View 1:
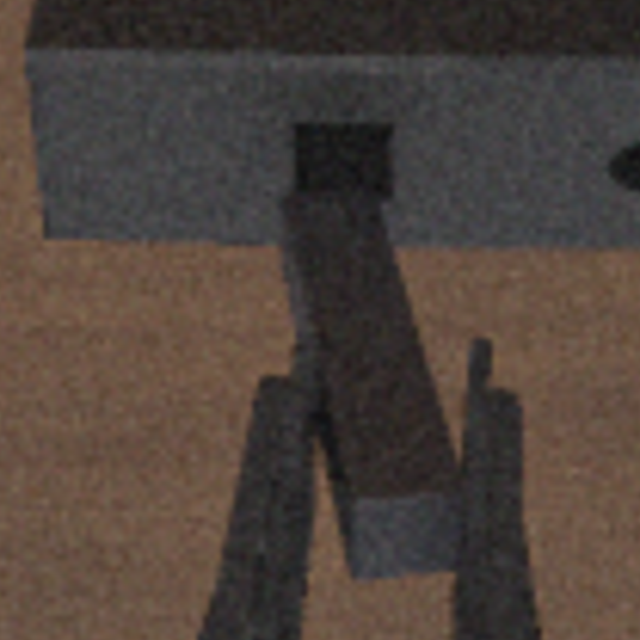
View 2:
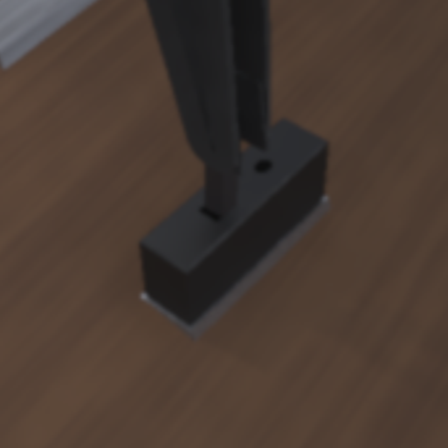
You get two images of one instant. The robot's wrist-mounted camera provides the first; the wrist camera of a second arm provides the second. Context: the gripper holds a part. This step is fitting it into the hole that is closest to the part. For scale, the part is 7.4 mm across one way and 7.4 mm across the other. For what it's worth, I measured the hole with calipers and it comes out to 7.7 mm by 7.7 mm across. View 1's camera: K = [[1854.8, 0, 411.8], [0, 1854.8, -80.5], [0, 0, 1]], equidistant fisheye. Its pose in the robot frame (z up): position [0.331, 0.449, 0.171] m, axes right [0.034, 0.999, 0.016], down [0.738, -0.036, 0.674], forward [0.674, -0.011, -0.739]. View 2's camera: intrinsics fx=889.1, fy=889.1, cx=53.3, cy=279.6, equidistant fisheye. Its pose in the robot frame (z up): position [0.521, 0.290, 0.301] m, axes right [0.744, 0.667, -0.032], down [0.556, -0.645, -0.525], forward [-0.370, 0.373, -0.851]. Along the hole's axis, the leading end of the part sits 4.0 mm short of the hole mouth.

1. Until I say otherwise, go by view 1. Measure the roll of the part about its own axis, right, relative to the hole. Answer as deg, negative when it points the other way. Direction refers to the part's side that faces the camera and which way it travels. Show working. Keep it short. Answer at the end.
Across its leading end, its midline runs from (280, 230) to (373, 223)
Matched to the hole, that would run from (280, 230) to (373, 222)
So it's rolled about 1° right
So: 1

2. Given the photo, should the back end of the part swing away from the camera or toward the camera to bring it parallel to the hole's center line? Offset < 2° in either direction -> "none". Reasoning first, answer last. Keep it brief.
If it were straight, the part would be seen about 42° from end-on
It's seen about 37° from end-on
Its back end leans 42 - 37 = 5° toward the camera, so its leading end points away from the camera
So: away

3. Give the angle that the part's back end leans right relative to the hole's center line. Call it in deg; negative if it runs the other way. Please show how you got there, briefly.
Leading end at (327, 226)
30 mm back along its center line: (395, 490)
If it were straight, that would be at (322, 522)
The difference has a component of 73.0 px right
At about 15.08 px/mm, that's 73.0 / 15.08 = 4.8 mm
Its back end leans asin(4.8 / 30) = 9° that way, so its leading end points left
So: 9

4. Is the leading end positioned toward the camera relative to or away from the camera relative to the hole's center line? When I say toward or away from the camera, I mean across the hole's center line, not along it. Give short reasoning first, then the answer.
View 1: leading end at (327, 226), hole at (343, 164)
View 2: leading end at (220, 206), hole at (215, 208)
Let g be the gap along the axis, d the offset away from view 1's camera, and s the offset to the right in view 1
s ≈ -1.2 mm
In view 1 it looks 5.0 mm out along the axis: 0.64 g + 0.77 d = 5.0
In view 2 it looks 0.6 mm out along the axis: 0.68 g - 0.48 d + 0.55 s = 0.6
Solving: g = 4.1 mm, d = 3.1 mm
So: away
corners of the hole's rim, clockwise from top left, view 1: (294, 125), (392, 127), (390, 201), (295, 199)
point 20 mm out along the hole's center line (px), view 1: (341, 343)
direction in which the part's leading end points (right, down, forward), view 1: [-0.19, -0.45, 0.87]
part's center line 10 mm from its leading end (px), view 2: (221, 180)
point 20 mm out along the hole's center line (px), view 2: (214, 163)
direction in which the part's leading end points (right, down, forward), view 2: [0.10, 0.76, 0.65]
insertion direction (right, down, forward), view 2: [0.15, 0.62, 0.77]
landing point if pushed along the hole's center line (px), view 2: (220, 215)
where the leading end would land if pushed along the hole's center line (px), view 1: (328, 193)
